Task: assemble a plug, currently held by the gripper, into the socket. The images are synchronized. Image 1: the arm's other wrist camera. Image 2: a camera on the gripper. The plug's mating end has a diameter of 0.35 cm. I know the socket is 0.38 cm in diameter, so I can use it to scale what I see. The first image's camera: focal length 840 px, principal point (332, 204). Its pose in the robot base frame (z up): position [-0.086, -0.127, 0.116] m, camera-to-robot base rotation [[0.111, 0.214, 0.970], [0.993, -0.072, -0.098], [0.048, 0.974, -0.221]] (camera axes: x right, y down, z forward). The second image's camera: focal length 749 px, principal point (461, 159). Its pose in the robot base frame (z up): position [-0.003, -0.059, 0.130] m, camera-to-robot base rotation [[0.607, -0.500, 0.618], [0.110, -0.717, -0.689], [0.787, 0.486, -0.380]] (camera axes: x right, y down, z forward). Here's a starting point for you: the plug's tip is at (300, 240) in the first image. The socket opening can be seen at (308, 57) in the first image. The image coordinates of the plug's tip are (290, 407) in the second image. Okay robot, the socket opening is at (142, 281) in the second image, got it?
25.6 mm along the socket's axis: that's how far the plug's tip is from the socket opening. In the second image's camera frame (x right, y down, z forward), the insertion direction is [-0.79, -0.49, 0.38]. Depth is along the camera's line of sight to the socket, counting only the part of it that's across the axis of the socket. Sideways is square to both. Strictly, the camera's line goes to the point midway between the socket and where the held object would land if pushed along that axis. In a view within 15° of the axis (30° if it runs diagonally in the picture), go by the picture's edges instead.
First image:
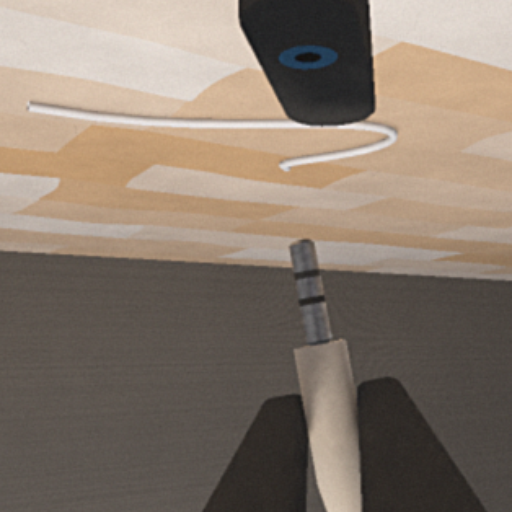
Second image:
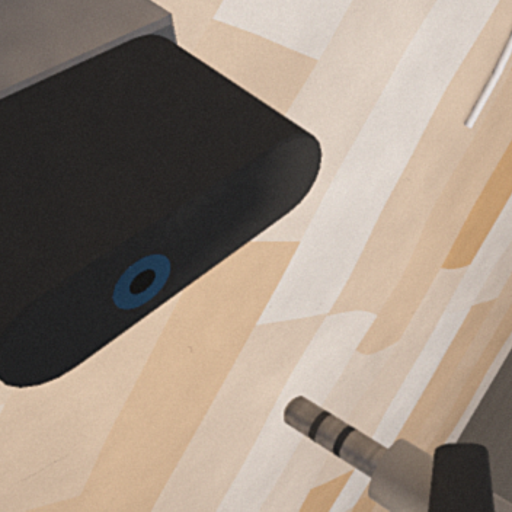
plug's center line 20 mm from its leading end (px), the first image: (328, 390)
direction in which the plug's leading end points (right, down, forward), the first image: [-0.18, -0.97, 0.14]
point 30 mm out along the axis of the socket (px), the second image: (310, 428)
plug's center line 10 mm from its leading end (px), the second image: (358, 450)
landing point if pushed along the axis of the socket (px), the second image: (152, 286)
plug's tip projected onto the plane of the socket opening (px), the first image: (293, 61)
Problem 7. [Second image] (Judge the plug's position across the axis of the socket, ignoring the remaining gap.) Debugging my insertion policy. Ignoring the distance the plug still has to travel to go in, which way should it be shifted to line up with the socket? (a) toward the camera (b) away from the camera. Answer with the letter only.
a
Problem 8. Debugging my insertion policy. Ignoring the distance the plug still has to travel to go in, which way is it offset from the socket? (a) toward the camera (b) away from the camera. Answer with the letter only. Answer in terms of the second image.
b
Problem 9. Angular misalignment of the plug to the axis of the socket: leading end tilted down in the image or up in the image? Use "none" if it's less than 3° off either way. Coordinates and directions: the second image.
down
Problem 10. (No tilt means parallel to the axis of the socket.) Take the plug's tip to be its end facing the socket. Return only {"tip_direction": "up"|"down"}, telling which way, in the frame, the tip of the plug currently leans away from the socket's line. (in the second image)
{"tip_direction": "down"}
